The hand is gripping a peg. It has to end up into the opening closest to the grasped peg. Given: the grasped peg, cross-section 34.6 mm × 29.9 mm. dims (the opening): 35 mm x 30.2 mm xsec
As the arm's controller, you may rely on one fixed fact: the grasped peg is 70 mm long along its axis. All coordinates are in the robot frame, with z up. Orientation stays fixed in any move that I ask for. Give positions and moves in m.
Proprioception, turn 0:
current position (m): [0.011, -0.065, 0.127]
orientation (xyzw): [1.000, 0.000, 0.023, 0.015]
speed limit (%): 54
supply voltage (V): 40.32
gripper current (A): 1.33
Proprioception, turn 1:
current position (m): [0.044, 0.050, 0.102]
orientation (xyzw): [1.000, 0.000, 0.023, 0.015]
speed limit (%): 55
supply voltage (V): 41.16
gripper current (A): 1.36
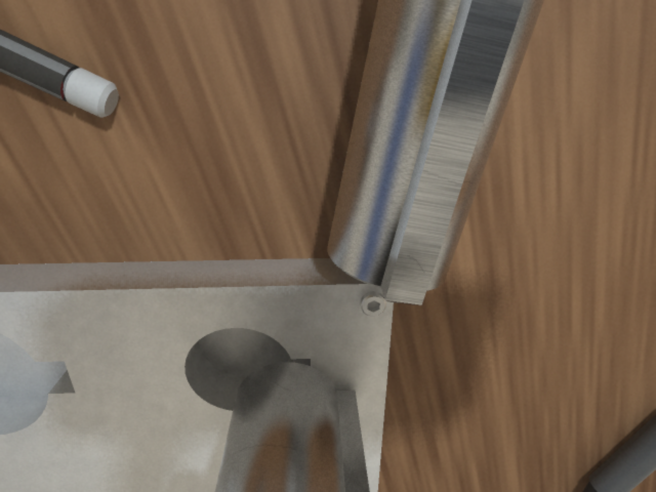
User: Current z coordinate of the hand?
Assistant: 0.102 m

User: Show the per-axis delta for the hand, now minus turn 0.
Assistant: [0.033, 0.115, -0.025]
